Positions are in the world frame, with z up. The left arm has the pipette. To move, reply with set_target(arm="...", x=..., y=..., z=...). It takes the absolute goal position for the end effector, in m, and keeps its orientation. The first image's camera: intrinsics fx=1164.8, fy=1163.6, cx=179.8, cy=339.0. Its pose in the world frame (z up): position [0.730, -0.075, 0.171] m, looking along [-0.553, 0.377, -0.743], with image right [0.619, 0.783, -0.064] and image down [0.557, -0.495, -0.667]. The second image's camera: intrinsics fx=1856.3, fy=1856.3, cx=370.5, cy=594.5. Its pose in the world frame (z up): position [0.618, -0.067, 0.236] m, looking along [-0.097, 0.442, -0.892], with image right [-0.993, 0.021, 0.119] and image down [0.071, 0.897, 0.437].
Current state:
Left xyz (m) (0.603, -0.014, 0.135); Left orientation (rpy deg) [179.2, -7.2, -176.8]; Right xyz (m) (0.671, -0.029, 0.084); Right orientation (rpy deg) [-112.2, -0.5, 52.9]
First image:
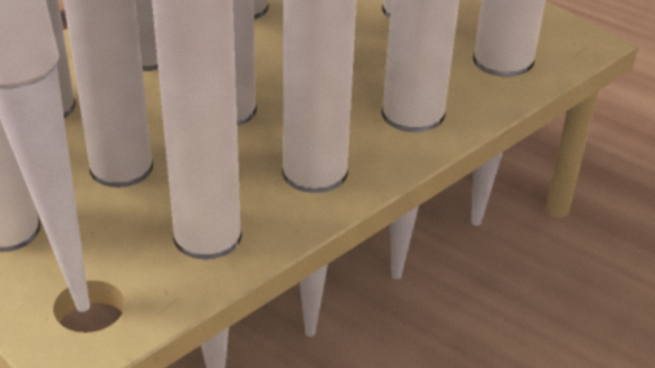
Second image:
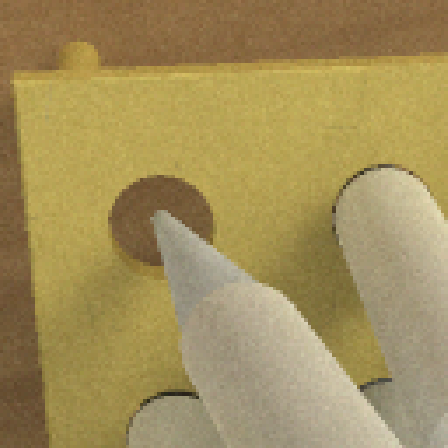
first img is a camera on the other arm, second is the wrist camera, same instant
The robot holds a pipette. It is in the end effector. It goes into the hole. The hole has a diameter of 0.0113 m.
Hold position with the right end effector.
set_target(arm="right", x=0.671, y=-0.029, z=0.084)
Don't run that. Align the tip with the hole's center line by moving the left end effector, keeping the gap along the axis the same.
set_target(arm="left", x=0.603, y=-0.013, z=0.135)
